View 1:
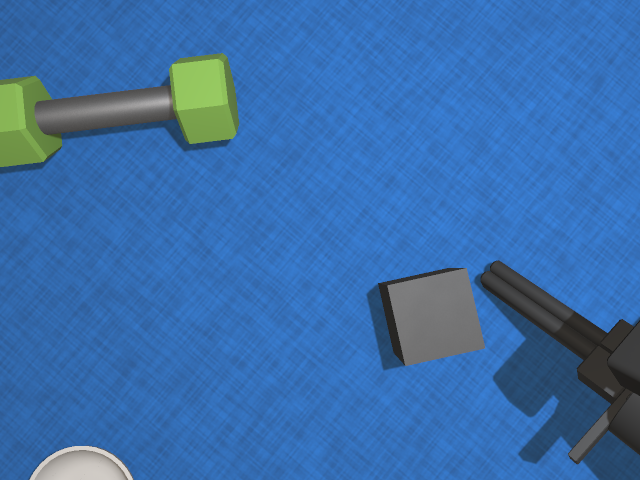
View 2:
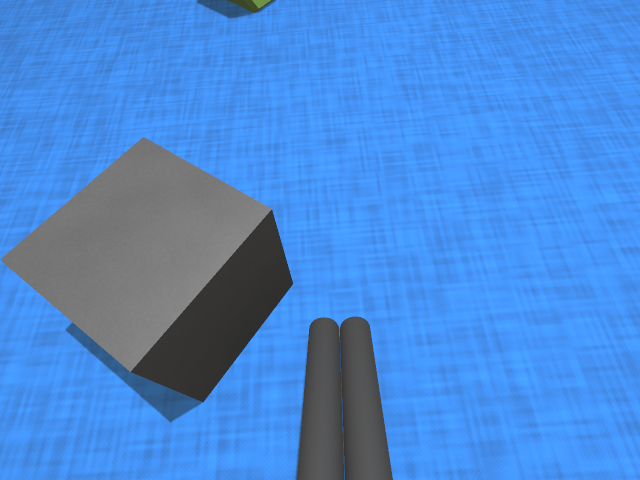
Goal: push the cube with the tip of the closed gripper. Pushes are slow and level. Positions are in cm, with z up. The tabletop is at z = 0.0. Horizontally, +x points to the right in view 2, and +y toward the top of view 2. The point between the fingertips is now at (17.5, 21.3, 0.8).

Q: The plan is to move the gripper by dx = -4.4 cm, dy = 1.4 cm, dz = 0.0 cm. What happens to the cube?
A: It slides along with almost no turn.

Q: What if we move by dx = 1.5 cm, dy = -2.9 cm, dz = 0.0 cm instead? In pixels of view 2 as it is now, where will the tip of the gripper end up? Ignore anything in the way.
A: (389, 427)

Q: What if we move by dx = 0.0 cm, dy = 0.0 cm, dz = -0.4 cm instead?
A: (340, 340)
